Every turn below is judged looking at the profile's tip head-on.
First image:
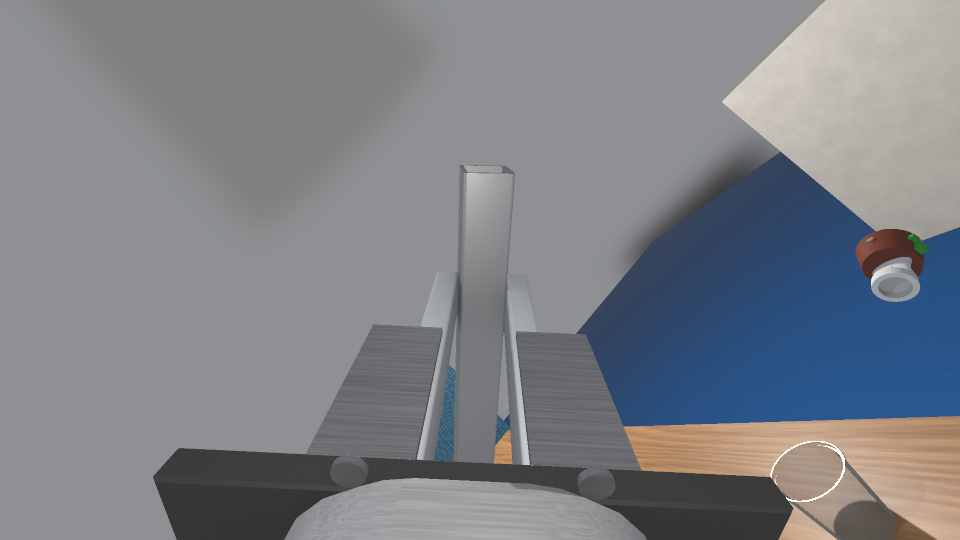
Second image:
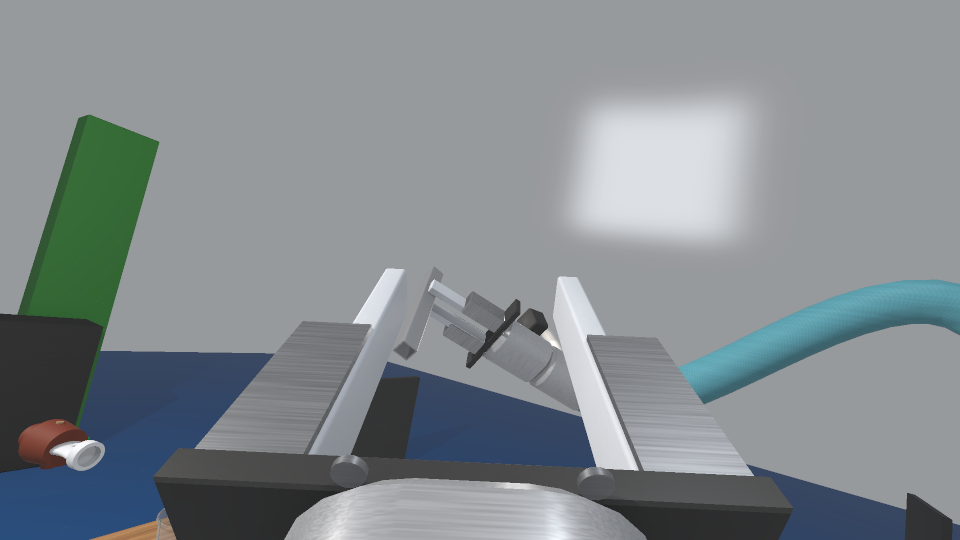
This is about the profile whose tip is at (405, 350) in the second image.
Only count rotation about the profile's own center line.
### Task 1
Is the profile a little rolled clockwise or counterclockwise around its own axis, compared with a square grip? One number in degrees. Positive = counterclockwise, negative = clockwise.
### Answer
-9
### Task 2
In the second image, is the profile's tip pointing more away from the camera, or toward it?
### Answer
Toward
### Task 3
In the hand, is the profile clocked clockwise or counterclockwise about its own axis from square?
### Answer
Clockwise
